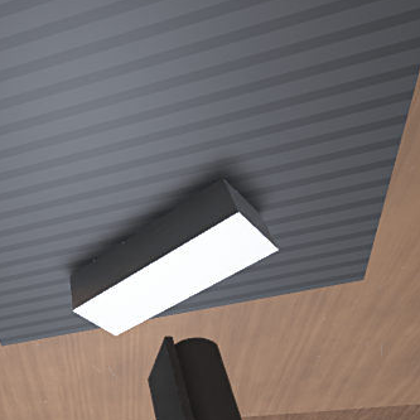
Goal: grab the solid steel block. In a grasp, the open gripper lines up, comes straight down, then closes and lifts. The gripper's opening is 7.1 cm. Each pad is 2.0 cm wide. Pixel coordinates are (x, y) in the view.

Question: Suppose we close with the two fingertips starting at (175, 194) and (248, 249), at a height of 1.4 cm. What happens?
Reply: It swings in the fingers, since they grip too far from its center of mass.
